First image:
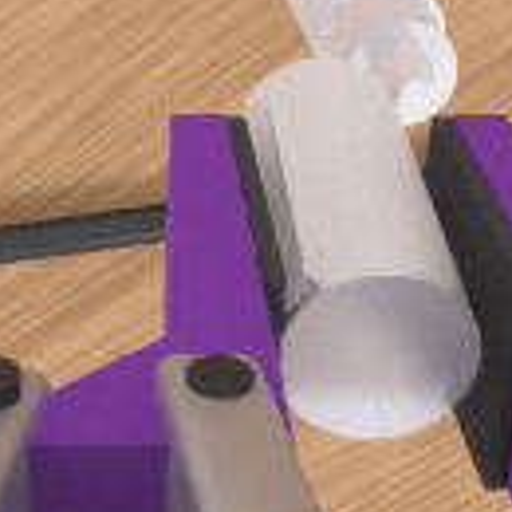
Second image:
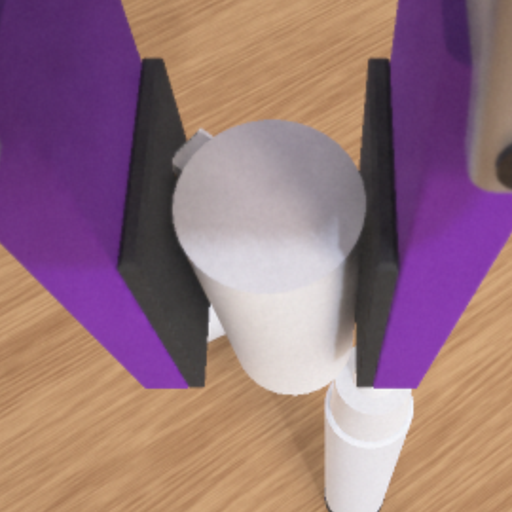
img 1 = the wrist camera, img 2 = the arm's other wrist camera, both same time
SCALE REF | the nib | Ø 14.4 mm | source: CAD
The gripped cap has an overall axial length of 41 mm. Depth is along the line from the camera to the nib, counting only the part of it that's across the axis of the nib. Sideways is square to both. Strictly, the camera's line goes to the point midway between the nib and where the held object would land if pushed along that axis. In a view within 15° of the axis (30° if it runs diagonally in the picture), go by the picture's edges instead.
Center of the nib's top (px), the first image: (418, 98)
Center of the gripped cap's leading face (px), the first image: (316, 128)
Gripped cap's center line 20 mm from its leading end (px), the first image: (342, 225)
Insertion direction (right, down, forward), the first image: [0.00, -0.41, 0.91]
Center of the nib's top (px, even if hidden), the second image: (377, 357)
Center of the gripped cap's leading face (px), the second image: (293, 337)
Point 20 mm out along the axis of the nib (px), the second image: (387, 296)
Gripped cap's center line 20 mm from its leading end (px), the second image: (284, 288)
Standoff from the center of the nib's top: 8.5 mm
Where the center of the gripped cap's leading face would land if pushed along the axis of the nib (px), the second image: (296, 360)
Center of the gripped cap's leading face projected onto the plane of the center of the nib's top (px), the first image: (305, 102)
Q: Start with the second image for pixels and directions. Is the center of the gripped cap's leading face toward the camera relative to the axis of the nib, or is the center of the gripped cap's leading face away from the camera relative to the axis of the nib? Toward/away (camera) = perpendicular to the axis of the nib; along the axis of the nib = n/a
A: Toward
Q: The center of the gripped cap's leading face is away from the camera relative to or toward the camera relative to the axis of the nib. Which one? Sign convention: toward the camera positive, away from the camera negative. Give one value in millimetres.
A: +1.0
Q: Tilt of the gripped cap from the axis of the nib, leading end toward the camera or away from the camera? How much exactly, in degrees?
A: Away, 8°
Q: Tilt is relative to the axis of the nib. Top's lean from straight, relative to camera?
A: 8° toward the camera.
